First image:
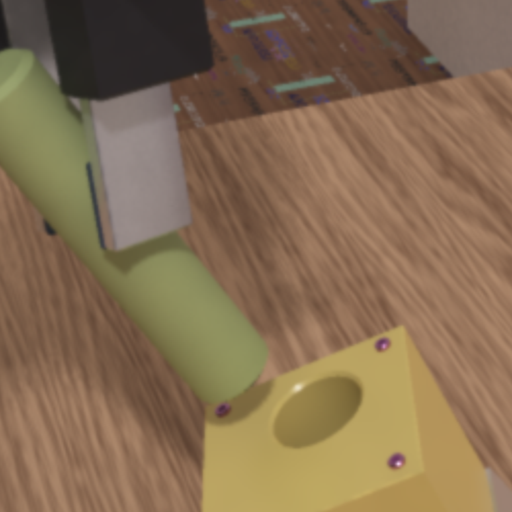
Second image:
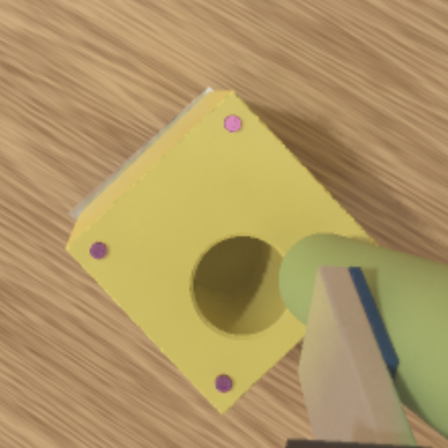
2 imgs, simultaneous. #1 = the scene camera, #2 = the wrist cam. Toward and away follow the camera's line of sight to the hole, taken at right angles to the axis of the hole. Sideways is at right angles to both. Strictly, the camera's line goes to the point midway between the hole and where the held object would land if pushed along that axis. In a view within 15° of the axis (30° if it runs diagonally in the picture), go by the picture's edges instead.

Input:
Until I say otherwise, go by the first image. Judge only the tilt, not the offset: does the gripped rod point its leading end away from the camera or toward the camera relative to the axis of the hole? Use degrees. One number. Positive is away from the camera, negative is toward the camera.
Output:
2.1
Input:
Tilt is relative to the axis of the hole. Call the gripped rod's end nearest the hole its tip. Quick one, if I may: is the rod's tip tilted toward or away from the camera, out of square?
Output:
Away
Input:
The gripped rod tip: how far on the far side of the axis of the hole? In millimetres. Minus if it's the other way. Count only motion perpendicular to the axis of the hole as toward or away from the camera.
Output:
11.4
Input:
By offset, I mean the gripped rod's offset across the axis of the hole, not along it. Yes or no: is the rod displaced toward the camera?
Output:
No
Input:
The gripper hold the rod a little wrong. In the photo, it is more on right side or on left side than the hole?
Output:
Left side
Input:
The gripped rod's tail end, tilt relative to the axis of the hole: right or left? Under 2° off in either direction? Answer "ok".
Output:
Left
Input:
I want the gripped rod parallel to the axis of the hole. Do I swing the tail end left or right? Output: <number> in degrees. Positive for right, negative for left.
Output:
5.6
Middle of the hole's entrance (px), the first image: (315, 408)
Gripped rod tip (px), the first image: (235, 373)
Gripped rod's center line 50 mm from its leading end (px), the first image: (115, 229)
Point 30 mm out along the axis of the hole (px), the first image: (257, 315)
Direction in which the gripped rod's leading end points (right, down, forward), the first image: [0.49, 0.70, 0.52]
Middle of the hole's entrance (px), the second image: (243, 286)
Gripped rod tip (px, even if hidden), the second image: (323, 279)
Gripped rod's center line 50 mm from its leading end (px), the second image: (414, 326)
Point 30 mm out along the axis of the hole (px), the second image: (266, 326)
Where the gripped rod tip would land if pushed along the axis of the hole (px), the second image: (309, 266)
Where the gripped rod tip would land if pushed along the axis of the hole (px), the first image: (259, 412)
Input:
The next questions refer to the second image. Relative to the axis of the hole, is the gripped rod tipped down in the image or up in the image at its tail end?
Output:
Up
